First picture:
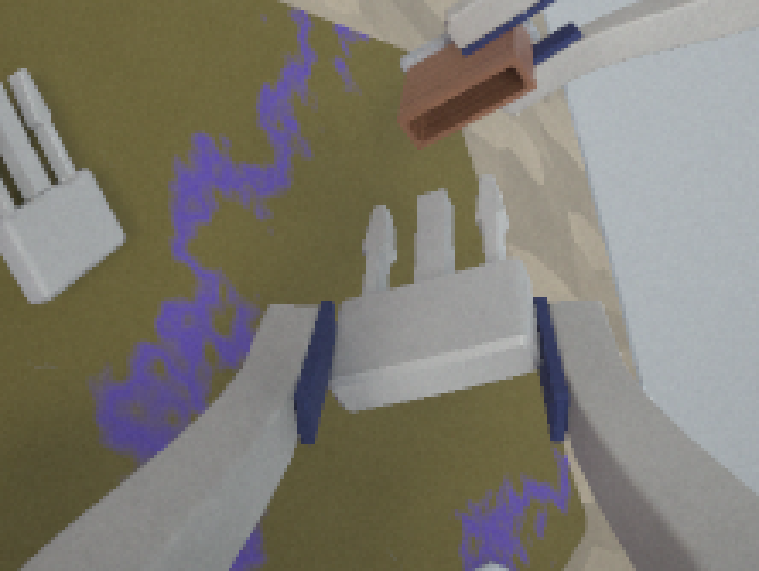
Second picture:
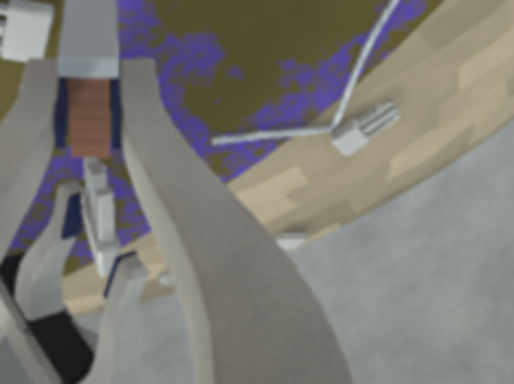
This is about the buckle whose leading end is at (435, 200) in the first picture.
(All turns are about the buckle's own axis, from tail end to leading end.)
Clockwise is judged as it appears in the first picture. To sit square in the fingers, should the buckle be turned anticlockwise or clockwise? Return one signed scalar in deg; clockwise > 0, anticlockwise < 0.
18
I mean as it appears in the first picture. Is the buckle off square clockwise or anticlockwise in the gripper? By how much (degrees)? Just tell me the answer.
18° anticlockwise
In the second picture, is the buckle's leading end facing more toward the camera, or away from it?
toward
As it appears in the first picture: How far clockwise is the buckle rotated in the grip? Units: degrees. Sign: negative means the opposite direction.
-18
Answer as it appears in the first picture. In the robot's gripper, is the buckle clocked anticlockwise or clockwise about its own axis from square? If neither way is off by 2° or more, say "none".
anticlockwise
